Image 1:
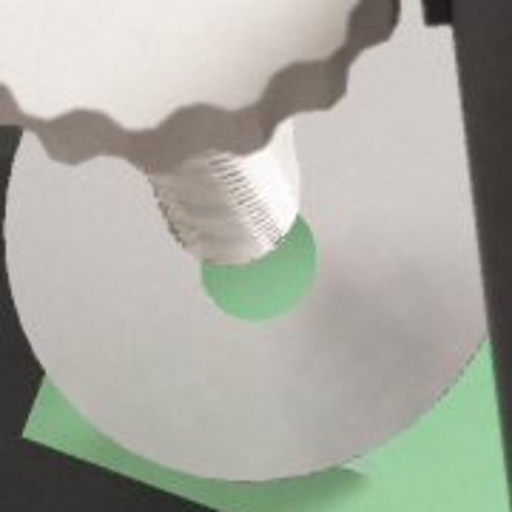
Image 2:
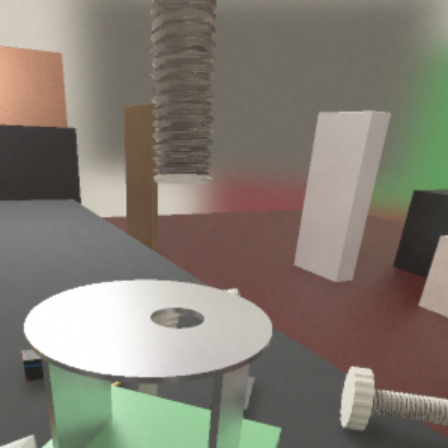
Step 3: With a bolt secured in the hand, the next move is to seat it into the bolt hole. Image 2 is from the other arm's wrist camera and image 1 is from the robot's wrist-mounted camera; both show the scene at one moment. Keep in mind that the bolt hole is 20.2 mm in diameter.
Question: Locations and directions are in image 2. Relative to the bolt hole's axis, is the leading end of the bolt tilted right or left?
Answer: Right

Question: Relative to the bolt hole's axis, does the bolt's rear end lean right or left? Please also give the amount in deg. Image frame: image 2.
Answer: Left, 2 degrees

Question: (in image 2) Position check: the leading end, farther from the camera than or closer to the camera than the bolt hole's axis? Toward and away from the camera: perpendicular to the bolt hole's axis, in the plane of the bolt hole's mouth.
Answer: Farther

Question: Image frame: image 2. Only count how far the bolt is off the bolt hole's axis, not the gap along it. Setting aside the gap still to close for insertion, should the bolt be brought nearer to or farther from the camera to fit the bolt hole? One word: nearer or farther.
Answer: nearer

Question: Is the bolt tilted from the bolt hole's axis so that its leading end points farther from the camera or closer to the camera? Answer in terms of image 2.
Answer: Closer

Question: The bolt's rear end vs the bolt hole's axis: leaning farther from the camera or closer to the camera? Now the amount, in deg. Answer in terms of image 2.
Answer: Farther, 9 degrees
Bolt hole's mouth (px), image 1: (257, 258)
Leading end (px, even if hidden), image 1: (231, 198)
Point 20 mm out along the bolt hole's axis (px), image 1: (230, 235)
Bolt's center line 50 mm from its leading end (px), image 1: (202, 88)
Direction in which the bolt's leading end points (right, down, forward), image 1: [0.01, 0.45, 0.89]
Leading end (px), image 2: (182, 182)
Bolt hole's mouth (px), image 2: (177, 317)
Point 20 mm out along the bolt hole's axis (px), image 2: (179, 264)
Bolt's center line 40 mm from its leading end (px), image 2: (183, 38)
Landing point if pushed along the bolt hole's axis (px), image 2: (178, 311)
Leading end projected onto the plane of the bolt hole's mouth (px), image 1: (293, 257)

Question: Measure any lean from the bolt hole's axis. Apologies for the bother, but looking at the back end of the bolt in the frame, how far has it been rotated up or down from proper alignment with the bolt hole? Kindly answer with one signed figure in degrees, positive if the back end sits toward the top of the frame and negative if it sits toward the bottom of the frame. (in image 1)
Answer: +2°

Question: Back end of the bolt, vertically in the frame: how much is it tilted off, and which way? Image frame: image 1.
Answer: 2°, up
